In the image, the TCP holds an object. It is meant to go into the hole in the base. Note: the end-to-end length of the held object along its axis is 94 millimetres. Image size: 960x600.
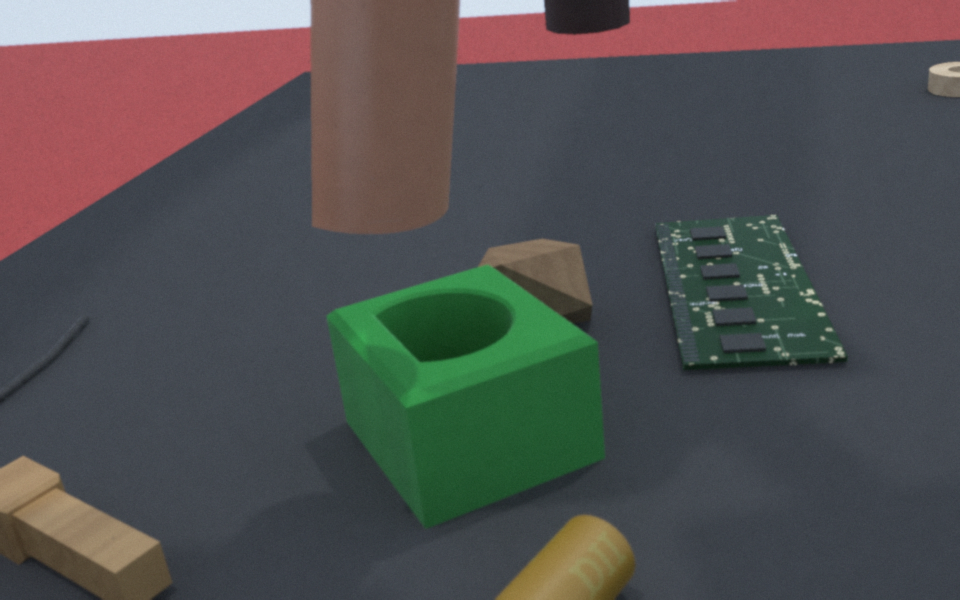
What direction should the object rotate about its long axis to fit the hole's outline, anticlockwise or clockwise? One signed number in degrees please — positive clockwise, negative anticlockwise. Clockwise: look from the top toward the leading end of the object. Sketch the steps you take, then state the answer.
Across its leading end, its midline runs from (296, 198) to (430, 201)
Matched to the hole, that would run from (299, 207) to (425, 193)
So it's rolled about 20° clockwise
Final answer: -20
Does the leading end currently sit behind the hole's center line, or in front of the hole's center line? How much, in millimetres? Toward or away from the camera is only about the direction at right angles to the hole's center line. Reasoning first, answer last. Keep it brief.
Leading end at (364, 200), hole at (436, 322)
Gap along the axis ≈ 32.9 mm
Pushed straight in, it lands at (390, 355)
Its miss has a component of 24.9 px toward the viewer
Scale that way ≈ 2.23 px/mm
Offset = 24.9 / 2.23 = 11.2 mm
Final answer: 11.2 mm in front
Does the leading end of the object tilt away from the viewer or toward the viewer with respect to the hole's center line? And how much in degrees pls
3 degrees away
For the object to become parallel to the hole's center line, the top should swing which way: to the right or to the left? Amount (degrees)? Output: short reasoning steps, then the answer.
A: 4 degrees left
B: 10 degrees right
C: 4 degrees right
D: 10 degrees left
Leading end at (364, 200)
30 mm back along its center line: (367, 36)
If it were straight, that would be at (336, 35)
The difference has a component of 29.8 px to the right
At about 5.86 px/mm, that's 29.8 / 5.86 = 5.1 mm
Its top leans asin(5.1 / 30) = 10° that way, so its leading end points to the left
Final answer: D
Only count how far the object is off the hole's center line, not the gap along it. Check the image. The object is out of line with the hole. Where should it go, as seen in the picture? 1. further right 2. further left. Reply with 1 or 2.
1
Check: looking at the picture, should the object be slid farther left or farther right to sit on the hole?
Farther right
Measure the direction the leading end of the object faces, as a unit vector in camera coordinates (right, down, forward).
[-0.07, 0.89, 0.46]
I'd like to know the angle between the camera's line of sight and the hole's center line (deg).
64
